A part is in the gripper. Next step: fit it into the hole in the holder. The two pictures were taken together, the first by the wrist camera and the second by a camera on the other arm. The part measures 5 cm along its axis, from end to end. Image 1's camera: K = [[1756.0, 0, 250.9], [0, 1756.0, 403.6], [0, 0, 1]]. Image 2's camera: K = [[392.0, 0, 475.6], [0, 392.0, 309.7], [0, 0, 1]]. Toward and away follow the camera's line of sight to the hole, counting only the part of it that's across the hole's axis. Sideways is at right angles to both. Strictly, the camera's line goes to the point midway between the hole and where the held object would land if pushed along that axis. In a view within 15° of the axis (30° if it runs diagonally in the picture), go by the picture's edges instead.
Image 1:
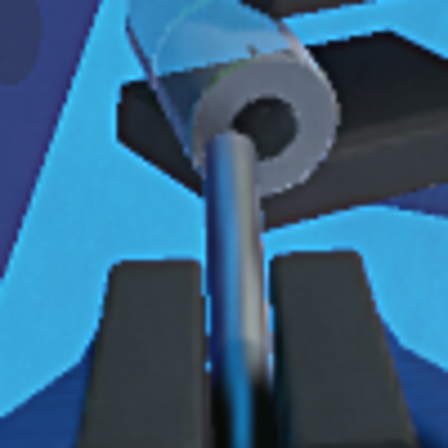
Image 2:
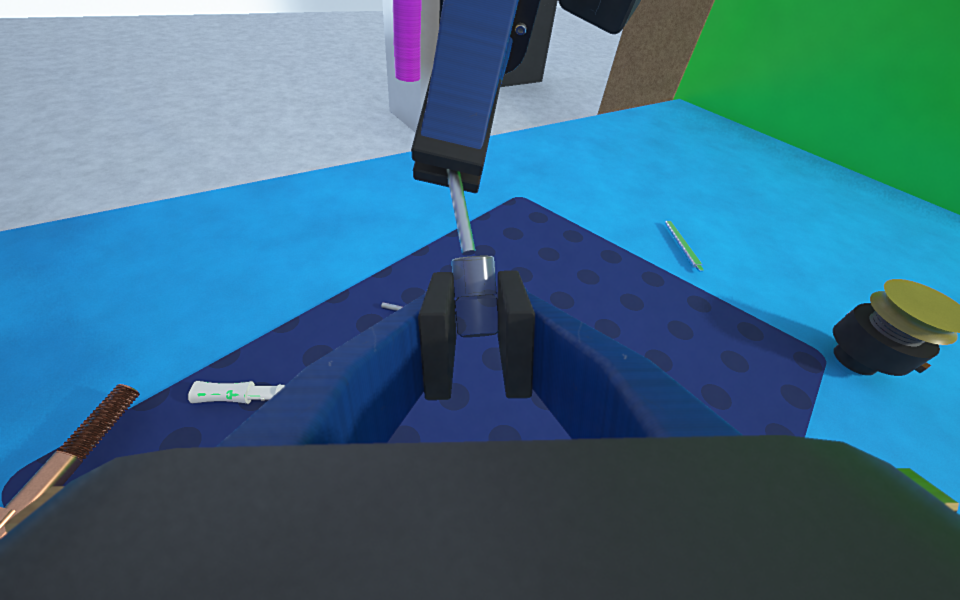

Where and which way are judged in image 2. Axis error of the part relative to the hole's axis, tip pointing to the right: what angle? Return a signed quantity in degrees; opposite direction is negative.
6.1
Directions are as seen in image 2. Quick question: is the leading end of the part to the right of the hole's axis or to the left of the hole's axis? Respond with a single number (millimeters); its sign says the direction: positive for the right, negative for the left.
-1.0
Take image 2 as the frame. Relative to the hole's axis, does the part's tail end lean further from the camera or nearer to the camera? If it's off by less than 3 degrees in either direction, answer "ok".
further
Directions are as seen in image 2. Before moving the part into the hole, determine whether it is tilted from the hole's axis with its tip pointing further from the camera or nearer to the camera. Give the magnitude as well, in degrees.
13.4 degrees nearer
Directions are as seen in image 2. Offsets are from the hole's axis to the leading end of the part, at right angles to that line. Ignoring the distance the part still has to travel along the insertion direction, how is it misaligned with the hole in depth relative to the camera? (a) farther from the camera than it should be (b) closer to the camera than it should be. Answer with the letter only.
a
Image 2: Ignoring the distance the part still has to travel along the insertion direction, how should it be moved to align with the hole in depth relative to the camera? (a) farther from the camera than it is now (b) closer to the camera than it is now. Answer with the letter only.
b
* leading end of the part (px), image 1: (229, 155)
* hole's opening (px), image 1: (264, 129)
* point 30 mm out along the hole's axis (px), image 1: (378, 313)
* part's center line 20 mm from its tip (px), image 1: (237, 299)
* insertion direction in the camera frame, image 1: [-0.28, -0.58, 0.77]
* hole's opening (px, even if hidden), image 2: (472, 258)
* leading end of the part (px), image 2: (468, 252)
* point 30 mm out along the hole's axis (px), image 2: (465, 166)
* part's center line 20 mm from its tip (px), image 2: (458, 199)
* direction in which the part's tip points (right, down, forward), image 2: [0.19, 0.96, -0.21]
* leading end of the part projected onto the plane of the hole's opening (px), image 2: (469, 260)
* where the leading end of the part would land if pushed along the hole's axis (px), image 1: (222, 142)
